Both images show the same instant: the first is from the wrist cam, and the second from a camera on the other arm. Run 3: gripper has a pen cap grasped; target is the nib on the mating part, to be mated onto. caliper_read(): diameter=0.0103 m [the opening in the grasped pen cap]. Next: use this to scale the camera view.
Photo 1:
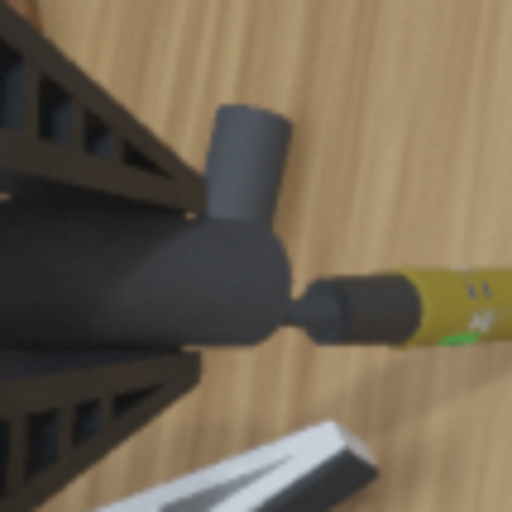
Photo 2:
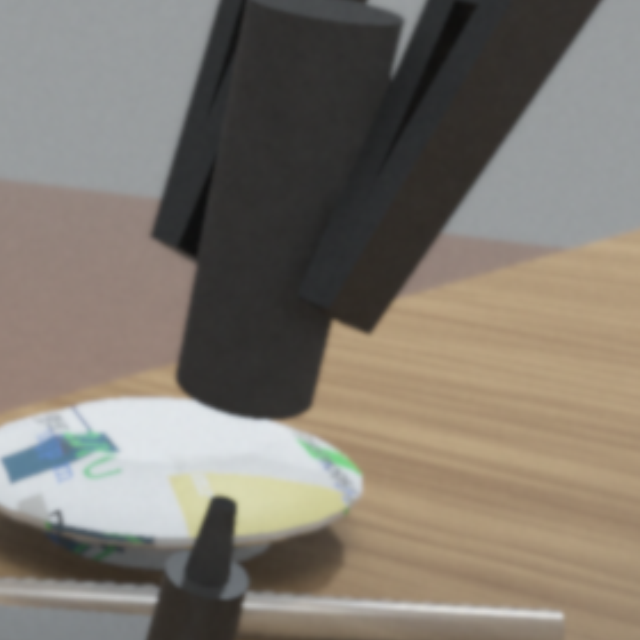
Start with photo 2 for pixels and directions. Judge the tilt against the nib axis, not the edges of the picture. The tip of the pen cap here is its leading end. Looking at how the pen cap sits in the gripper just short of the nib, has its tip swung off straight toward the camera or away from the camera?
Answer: Its tip has swung 3° toward the camera.

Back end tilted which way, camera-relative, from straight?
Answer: Away from the camera.

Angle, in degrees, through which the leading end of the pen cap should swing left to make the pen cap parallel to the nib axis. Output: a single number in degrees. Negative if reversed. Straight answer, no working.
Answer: 1

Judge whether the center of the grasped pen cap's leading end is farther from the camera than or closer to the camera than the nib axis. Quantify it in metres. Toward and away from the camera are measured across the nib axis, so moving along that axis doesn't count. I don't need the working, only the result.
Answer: Farther, 0.006 m
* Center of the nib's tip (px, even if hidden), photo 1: [274, 314]
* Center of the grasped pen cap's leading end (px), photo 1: [246, 284]
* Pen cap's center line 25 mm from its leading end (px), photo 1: [43, 276]
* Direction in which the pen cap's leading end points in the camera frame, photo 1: [0.56, 0.02, 0.83]
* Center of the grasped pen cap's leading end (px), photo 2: [243, 390]
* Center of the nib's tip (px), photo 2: [223, 502]
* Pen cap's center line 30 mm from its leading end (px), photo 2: [311, 73]
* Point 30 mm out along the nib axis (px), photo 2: [296, 199]
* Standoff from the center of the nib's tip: 0.009 m
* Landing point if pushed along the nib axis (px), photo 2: [224, 471]
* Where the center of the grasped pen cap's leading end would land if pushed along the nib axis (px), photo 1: [306, 283]
